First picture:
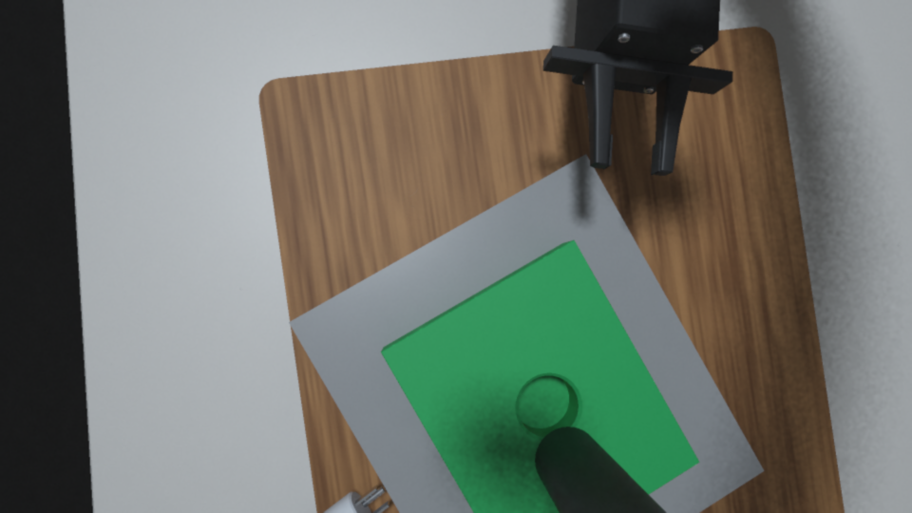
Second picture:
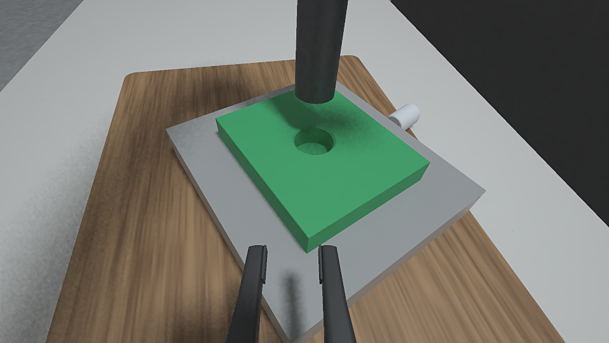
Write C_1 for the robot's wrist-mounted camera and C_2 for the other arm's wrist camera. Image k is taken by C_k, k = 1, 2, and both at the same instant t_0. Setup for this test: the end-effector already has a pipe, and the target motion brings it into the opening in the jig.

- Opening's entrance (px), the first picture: (549, 407)
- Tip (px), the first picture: (567, 459)
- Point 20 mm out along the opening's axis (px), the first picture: (558, 416)
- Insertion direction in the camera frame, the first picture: [-0.08, 0.02, 1.00]
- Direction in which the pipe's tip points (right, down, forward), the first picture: [-0.08, -0.02, 1.00]
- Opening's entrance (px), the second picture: (314, 139)
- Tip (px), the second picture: (314, 92)
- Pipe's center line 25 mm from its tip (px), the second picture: (317, 62)
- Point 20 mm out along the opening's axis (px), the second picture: (315, 121)
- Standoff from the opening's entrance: 35 mm
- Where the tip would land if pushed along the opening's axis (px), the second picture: (311, 126)
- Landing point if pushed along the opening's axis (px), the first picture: (549, 438)
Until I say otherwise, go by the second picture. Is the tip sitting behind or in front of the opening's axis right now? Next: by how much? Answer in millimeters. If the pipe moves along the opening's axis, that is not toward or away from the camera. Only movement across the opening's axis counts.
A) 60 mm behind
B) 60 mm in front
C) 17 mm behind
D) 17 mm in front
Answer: C
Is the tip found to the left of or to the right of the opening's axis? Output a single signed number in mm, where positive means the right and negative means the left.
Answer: -3
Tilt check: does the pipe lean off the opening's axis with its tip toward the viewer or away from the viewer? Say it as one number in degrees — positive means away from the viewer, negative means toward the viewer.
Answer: -2
